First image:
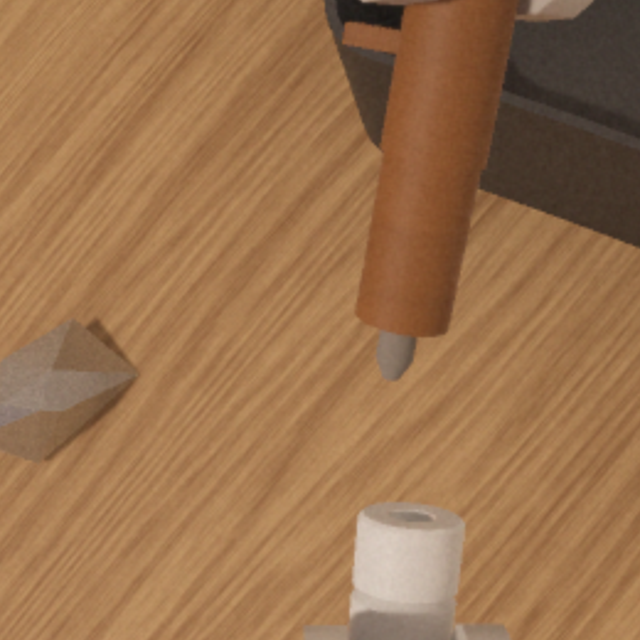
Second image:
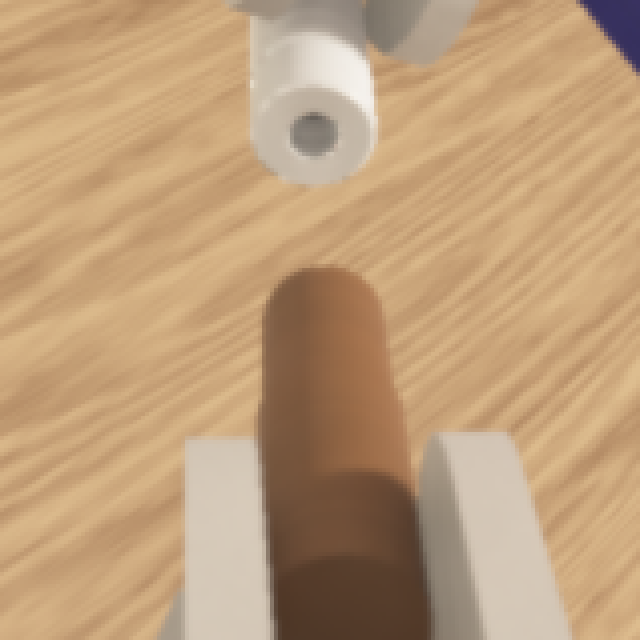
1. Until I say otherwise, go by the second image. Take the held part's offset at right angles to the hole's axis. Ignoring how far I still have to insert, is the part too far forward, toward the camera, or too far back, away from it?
It's too far back.

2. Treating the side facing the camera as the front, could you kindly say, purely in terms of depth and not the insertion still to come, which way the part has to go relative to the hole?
Toward the front

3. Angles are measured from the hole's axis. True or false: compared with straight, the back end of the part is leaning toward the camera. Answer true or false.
true
